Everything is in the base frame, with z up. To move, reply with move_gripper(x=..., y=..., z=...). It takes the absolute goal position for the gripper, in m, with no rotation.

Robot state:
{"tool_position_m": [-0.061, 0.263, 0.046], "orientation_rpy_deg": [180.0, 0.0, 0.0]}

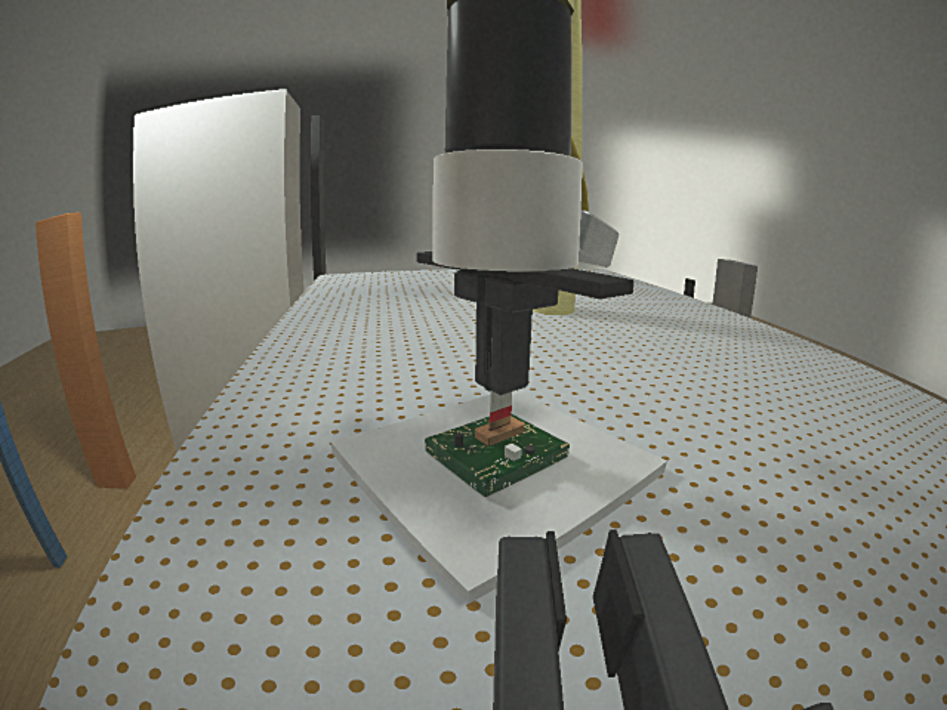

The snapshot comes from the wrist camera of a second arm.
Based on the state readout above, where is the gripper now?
[-0.061, 0.263, 0.046]
